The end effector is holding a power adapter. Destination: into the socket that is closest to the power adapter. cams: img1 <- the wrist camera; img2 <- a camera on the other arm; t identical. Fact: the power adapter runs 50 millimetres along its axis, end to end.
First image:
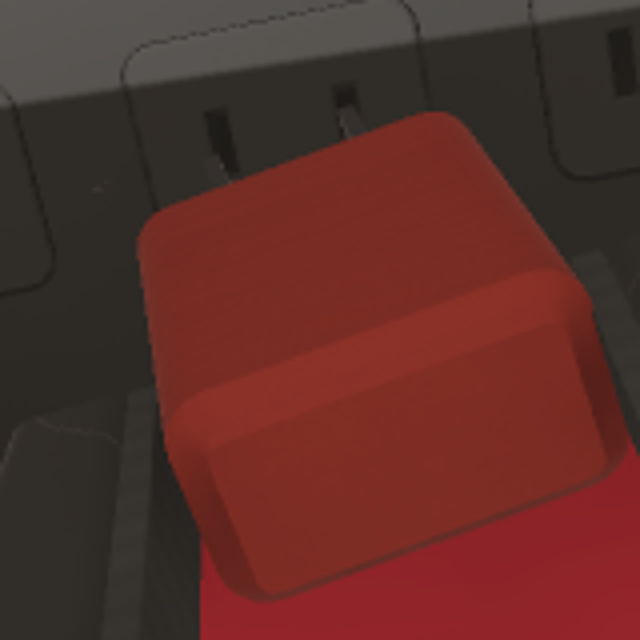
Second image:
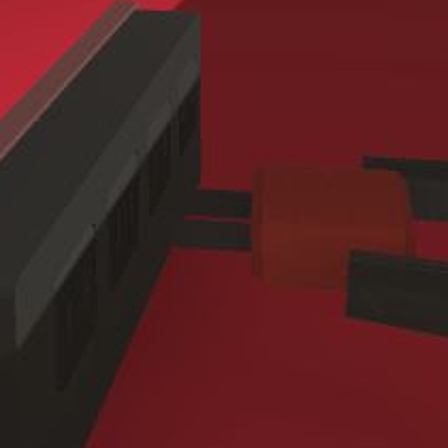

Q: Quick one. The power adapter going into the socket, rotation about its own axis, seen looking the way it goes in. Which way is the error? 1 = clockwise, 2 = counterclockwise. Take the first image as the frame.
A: 2
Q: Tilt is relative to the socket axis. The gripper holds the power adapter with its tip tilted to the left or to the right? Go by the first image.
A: The tip is tilted to the left.
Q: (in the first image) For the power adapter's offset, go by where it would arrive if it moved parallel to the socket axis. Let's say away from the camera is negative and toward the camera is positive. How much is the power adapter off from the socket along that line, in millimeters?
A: +2 mm
